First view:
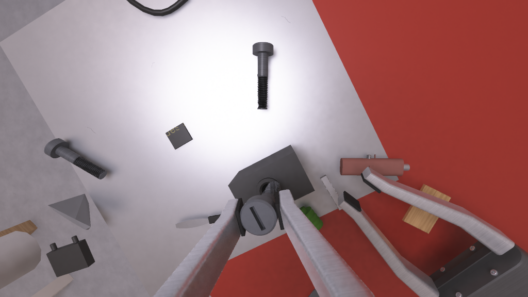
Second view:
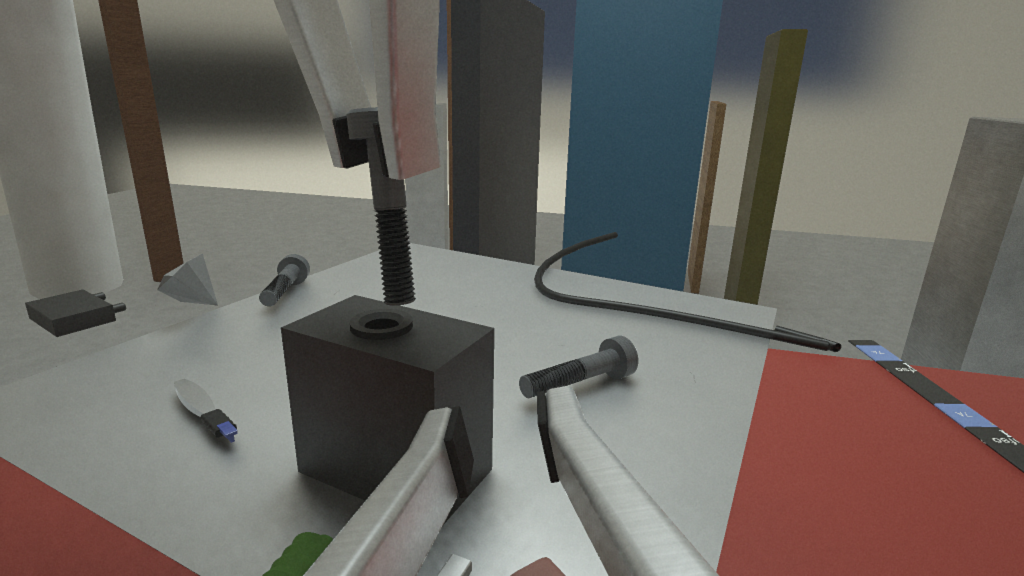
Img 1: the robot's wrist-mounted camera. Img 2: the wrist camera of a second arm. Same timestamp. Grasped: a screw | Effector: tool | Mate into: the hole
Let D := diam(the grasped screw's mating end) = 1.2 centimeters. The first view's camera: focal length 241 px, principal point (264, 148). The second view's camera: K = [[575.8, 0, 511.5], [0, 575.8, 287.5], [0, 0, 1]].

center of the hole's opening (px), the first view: (268, 190)
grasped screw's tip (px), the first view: (274, 187)
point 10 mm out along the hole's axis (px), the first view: (268, 194)
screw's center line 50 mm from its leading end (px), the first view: (263, 207)
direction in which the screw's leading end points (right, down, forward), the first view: [0.19, -0.11, 0.98]
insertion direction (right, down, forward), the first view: [0.05, -0.11, 0.99]
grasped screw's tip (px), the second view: (399, 301)
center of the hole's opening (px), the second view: (381, 320)
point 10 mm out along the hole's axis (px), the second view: (380, 295)
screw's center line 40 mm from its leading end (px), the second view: (388, 193)
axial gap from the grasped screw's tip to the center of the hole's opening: 8.2 mm
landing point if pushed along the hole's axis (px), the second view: (400, 321)
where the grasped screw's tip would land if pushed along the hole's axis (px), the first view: (274, 185)

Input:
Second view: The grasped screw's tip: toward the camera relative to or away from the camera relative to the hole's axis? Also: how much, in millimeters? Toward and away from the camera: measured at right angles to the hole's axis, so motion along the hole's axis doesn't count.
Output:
toward, 2.6 mm

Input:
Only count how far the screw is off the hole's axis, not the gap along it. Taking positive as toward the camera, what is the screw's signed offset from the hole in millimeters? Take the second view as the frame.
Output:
+2.6 mm

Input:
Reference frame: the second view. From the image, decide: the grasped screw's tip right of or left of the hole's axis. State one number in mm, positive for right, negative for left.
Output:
7.1

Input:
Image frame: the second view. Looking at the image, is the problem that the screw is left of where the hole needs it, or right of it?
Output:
It's right of it.

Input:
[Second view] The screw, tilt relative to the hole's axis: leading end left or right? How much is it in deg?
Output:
right, 3°

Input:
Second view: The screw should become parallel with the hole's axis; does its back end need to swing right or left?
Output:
right

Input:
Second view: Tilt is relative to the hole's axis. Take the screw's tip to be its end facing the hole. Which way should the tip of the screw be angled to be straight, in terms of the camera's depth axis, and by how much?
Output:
Away from the camera, 7°

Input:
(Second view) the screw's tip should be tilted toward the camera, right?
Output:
no
